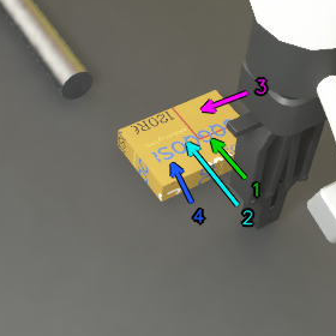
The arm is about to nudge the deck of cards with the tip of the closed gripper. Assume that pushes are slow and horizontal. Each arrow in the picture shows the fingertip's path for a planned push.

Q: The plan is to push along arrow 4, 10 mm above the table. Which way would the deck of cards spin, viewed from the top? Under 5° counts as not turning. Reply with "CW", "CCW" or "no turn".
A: CW
